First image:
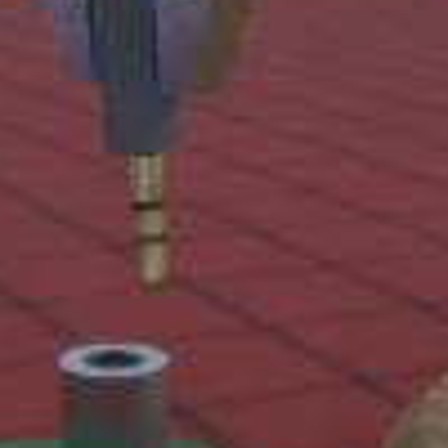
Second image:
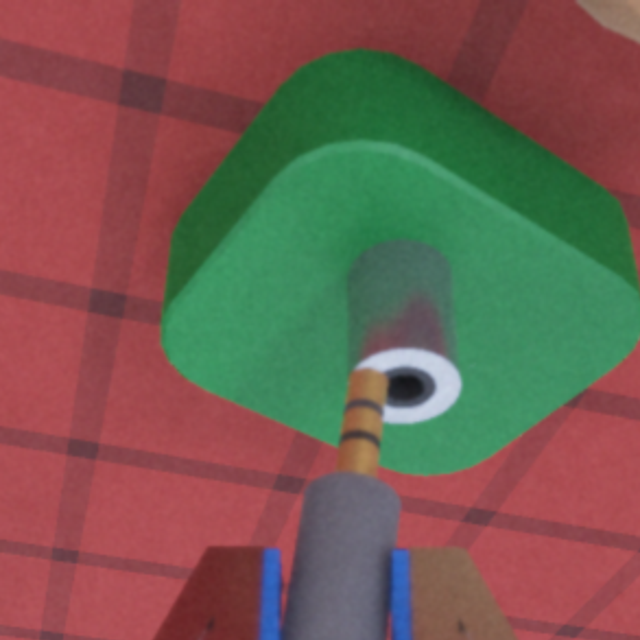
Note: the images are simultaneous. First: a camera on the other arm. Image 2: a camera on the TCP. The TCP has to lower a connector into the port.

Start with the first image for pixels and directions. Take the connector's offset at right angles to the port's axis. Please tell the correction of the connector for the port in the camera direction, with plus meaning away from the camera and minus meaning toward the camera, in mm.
-8.4 mm

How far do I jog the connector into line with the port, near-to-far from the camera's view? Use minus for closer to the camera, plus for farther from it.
-8.4 mm

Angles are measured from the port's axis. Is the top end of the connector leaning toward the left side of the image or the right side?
Left side

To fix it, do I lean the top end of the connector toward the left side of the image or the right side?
Right side

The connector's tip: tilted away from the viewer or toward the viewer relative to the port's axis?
toward

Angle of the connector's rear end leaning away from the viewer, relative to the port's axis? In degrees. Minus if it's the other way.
6
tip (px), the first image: (152, 281)
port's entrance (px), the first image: (113, 359)
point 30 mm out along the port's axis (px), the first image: (106, 69)
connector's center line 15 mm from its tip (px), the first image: (142, 141)
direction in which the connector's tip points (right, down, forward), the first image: [0.09, 0.96, 0.27]
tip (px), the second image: (368, 376)
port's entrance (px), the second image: (403, 387)
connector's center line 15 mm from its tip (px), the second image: (350, 511)
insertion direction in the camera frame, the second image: [0.01, -0.84, 0.55]
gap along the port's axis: 6.0 mm
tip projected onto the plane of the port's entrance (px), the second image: (368, 326)
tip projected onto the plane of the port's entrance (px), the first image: (153, 335)

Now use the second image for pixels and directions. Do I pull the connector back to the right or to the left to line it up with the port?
right

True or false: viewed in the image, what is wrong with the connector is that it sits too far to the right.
False
